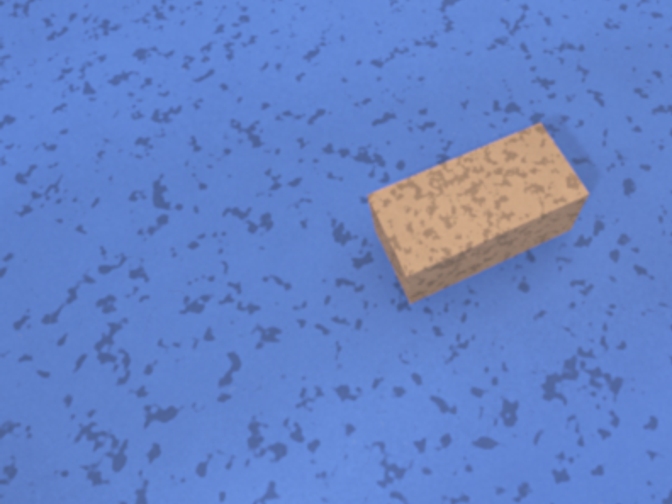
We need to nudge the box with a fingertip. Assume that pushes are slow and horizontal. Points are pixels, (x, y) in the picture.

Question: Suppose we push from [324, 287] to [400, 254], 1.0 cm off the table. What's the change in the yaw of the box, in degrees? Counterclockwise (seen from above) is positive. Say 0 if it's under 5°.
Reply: 0
